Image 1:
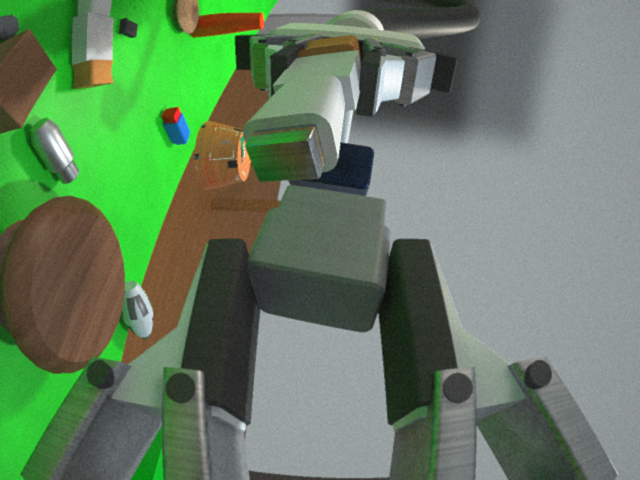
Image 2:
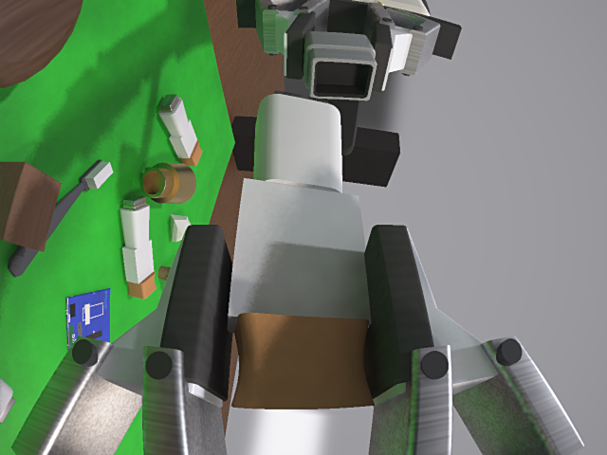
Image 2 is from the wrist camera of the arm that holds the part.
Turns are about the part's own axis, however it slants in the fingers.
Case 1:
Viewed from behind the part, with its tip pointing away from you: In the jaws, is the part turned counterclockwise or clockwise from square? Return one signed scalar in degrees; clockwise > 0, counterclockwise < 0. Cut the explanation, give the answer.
13
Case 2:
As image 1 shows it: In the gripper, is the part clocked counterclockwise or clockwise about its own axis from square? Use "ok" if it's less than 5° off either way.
counterclockwise
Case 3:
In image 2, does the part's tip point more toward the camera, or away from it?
away
